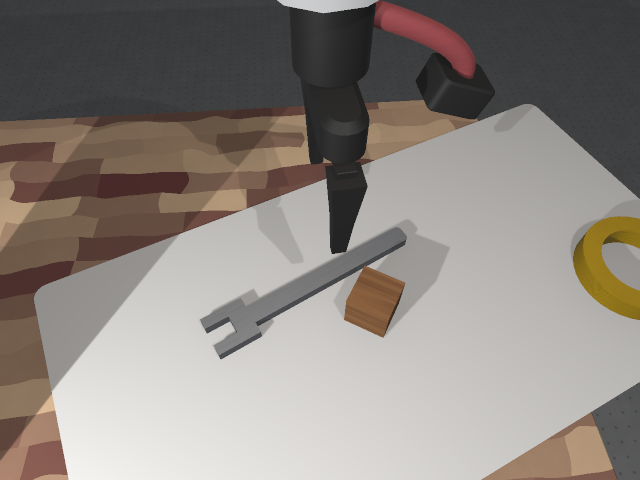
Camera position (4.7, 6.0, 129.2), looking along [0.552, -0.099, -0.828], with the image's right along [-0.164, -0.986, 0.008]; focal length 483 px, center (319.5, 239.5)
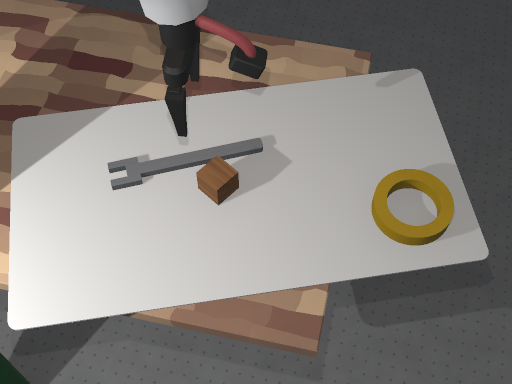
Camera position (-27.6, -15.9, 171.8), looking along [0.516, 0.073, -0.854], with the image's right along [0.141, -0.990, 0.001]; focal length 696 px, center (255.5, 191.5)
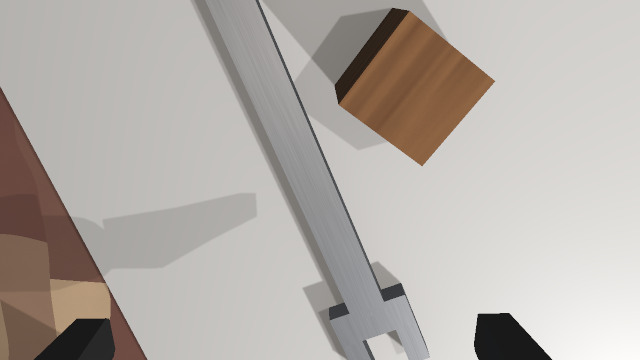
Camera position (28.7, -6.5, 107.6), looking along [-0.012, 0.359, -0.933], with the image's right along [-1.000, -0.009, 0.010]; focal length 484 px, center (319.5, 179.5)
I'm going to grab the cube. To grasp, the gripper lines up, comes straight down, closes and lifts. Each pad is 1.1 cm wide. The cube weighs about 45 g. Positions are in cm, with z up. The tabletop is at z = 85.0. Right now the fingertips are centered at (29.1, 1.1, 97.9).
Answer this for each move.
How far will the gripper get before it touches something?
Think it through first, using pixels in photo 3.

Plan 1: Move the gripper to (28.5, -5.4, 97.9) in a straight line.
Path of the gripper's tip: (294, 331) to (321, 56)
Height above the table: 12.9 cm to 12.9 cm
Nothing is in the way.
Answer: All the way
